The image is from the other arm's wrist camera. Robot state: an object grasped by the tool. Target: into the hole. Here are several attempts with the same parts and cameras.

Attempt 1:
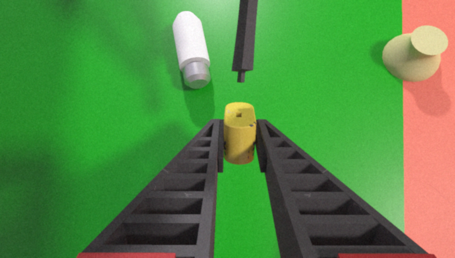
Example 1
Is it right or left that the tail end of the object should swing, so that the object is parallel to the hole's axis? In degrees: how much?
4 degrees left
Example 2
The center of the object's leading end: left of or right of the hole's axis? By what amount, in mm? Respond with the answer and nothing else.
0.4 mm right
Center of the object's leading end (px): x=240, y=82
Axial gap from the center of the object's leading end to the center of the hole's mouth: 12.7 mm

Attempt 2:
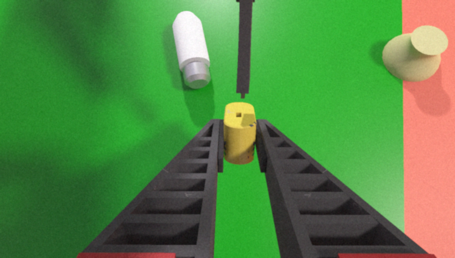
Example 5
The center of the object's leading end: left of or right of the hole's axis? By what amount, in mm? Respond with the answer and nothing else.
1.5 mm right
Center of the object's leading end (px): x=243, y=95
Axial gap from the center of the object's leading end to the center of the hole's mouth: 8.4 mm
